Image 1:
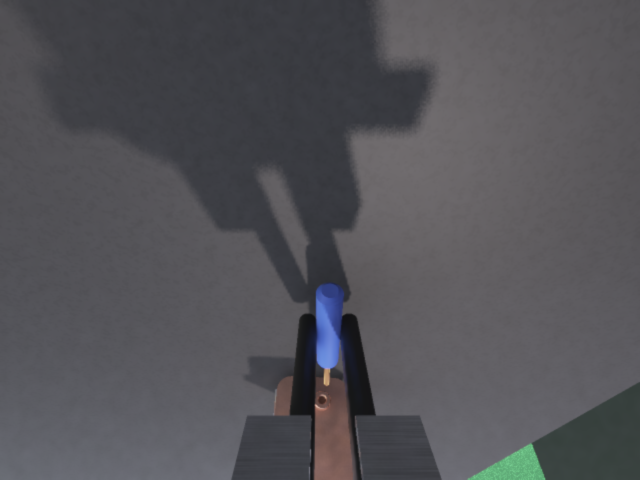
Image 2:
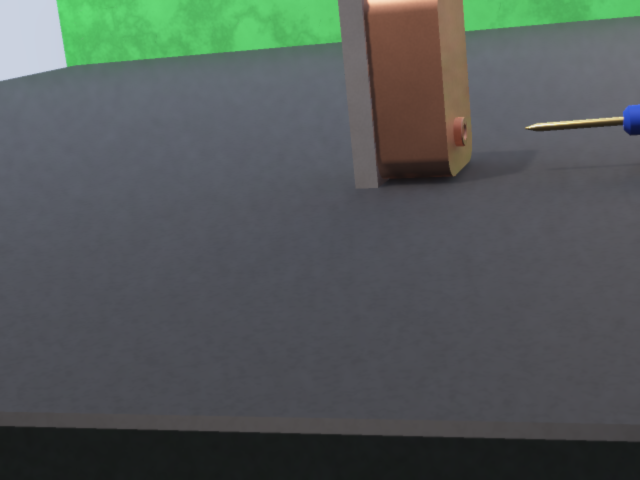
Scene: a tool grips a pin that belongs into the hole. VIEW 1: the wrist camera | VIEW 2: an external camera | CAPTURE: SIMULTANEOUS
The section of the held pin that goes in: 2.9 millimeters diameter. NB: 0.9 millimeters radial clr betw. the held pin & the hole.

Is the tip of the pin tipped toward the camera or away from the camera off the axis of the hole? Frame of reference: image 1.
Away
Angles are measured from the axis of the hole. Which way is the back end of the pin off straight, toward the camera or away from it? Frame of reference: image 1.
Toward the camera, by 2.2°.
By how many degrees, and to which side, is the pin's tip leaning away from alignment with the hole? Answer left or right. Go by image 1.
5.3 degrees, right
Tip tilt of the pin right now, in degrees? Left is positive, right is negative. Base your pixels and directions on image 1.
-5.3°
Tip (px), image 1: [326, 385]
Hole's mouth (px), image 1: [322, 399]
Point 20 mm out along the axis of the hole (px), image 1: [325, 386]
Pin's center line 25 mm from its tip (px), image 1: [327, 366]
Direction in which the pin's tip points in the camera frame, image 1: [0.00, 0.70, 0.72]
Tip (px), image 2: [524, 128]
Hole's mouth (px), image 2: [464, 131]
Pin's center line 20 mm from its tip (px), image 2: [583, 124]
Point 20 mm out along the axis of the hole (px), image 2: [521, 128]
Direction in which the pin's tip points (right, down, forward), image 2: [-0.97, 0.05, 0.25]
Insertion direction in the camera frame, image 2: [-0.94, 0.02, 0.34]
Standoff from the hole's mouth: 21.3 mm
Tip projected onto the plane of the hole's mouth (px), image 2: [464, 131]
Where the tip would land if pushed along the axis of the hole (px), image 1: [322, 399]
